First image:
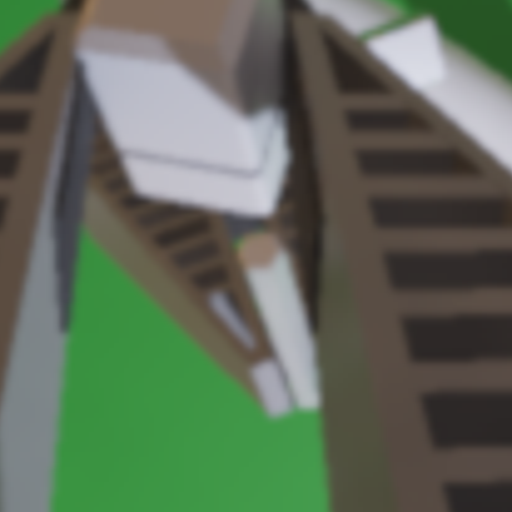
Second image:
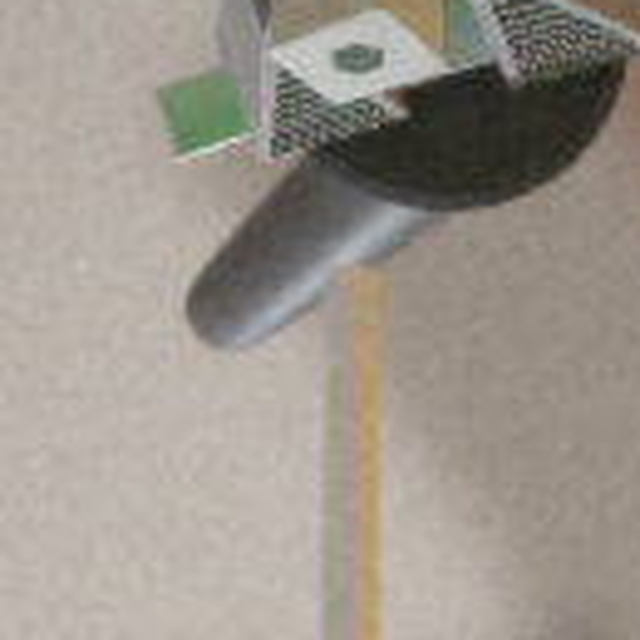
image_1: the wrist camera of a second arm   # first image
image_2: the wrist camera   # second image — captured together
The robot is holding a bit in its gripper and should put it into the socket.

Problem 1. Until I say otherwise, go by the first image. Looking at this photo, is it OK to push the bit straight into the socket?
No. Tilt the bit's back end 2° closer to the camera, pivoting on its tip. Roll it 13° counterclockwise, as seen from its back end. Move the bit 1.1 mm left. Then slide it straight in.
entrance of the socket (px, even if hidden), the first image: [218, 145]
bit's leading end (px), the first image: [260, 251]
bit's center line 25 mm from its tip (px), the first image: [282, 316]
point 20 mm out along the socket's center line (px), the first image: [243, 227]
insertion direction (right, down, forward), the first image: [-0.16, -0.48, -0.86]
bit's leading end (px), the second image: [351, 273]
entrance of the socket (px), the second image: [357, 59]
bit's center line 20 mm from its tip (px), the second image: [349, 456]
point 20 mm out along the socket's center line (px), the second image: [361, 214]
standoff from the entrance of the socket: 26.7 mm
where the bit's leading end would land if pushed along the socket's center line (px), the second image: [347, 61]
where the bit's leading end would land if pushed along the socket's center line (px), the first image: [229, 145]
